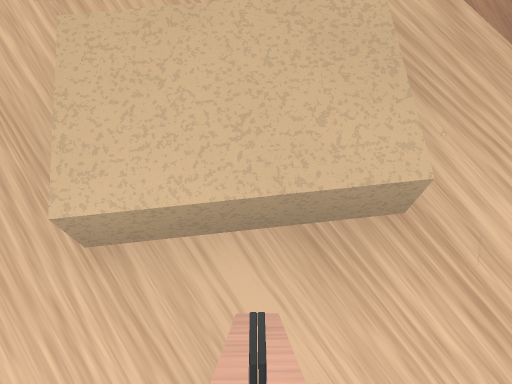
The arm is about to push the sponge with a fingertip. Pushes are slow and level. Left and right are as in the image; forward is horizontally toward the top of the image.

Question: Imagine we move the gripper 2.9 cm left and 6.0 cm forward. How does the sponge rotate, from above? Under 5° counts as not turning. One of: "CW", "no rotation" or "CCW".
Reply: CW

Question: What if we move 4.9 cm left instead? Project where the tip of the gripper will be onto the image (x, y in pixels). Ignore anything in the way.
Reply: (65, 323)
